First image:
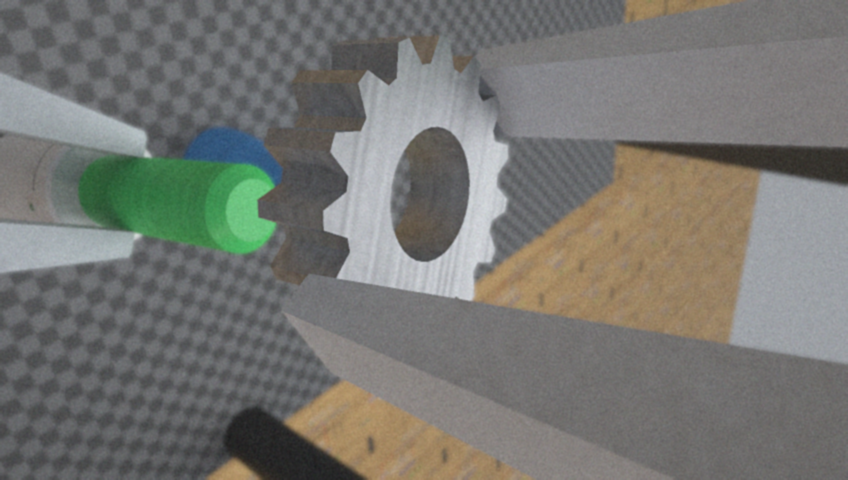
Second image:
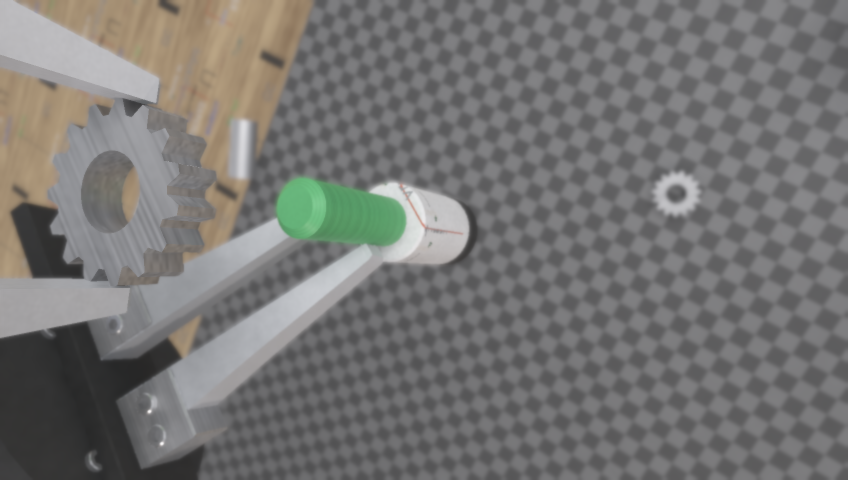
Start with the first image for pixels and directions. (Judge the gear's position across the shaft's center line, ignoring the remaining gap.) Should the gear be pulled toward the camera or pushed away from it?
pushed
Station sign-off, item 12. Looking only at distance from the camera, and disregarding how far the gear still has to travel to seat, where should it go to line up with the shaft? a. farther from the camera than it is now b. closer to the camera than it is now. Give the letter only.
a
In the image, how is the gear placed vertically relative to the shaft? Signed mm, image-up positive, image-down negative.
+4.0 mm
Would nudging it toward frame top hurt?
Yes
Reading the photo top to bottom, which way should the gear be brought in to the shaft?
Toward the bottom
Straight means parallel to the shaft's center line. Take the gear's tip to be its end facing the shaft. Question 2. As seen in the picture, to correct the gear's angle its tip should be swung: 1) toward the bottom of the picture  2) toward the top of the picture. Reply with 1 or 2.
1
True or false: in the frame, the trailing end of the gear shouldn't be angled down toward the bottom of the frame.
True
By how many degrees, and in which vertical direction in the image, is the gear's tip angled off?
2° up
